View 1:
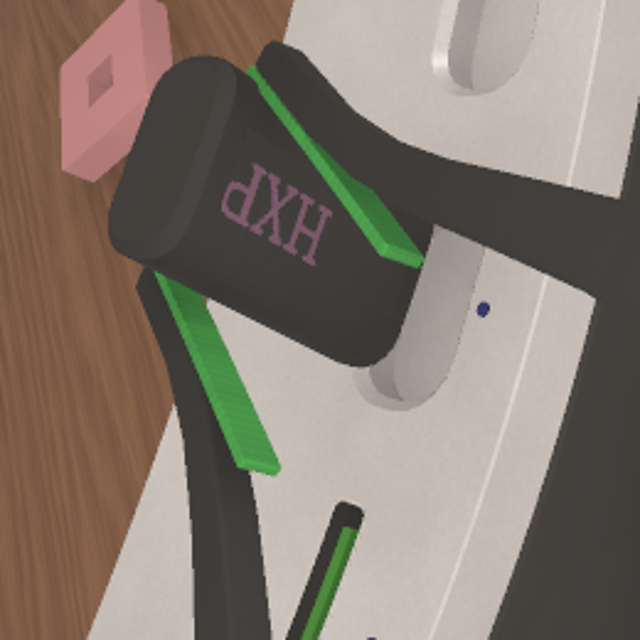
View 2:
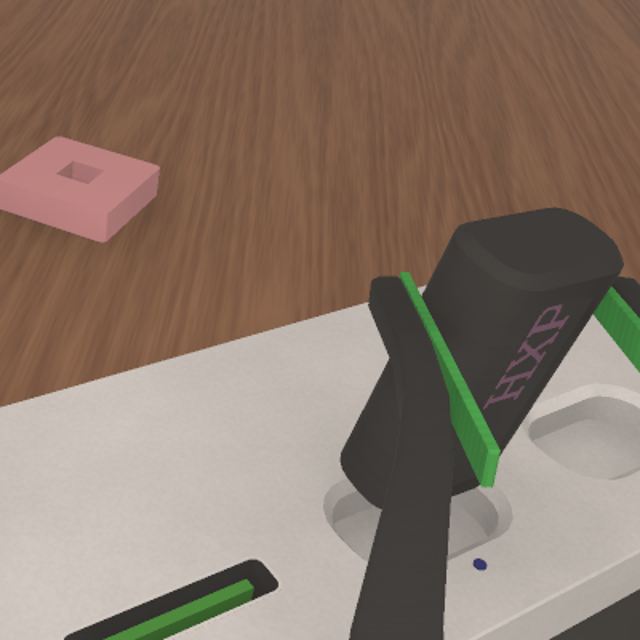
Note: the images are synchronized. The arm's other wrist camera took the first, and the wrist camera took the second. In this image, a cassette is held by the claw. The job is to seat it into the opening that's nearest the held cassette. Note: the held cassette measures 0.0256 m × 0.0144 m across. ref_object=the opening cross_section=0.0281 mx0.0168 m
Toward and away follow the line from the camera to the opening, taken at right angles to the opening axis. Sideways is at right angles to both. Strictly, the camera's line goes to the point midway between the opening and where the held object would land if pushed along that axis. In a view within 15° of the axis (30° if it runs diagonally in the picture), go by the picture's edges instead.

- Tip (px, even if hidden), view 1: [382, 281]
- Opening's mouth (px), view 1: [417, 299]
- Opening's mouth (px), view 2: [418, 507]
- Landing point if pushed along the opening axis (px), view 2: [404, 487]

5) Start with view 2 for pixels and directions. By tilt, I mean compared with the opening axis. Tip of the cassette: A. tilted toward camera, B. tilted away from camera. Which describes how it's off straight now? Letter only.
B

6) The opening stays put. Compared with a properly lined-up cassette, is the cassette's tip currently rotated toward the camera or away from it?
The tip is rotated 2° away from the camera.
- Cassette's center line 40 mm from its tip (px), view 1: [201, 173]
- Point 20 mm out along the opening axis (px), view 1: [319, 257]

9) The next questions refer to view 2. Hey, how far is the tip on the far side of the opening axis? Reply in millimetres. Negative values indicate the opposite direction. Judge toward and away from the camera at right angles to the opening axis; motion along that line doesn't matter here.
+3.4
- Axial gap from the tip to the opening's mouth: 3.6 mm
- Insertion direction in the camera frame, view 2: [-0.09, 0.85, 0.52]
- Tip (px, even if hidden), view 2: [410, 471]

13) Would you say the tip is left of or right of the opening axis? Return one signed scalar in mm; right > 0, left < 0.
-2.9

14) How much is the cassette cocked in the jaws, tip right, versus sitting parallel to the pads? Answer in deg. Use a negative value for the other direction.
-13
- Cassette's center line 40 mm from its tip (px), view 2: [521, 279]

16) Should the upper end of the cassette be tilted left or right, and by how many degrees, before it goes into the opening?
Left, 9 degrees

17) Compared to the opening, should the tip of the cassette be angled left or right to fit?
Right.

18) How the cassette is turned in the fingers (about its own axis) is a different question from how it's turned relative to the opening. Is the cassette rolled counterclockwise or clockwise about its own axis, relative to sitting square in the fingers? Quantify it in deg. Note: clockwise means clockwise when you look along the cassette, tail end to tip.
Counterclockwise, 29 degrees
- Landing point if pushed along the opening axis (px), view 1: [398, 288]

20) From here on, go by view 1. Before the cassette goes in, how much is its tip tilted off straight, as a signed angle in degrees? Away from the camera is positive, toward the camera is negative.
+8°

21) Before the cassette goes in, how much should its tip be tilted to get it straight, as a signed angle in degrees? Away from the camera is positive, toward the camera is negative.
-8°

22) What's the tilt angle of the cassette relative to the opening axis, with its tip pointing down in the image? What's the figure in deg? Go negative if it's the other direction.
+5

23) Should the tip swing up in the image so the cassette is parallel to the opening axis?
Yes
